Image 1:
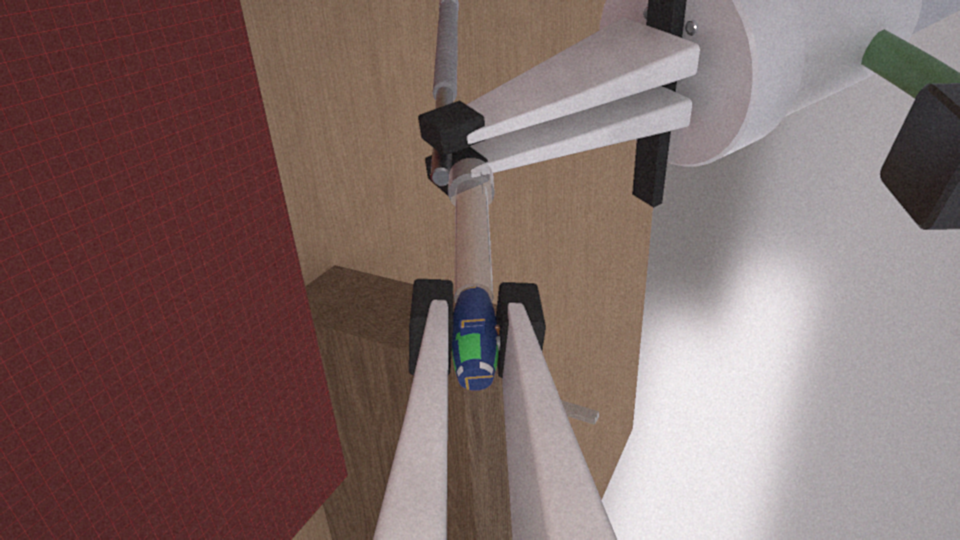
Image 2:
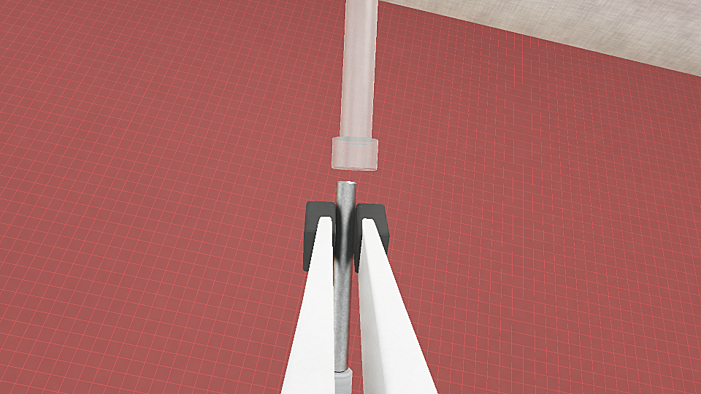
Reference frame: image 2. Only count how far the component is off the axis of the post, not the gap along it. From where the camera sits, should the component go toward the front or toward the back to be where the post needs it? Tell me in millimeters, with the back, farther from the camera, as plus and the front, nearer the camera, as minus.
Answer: +8.9 mm
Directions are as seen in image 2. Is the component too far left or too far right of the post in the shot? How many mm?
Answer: Right, 2.0 mm
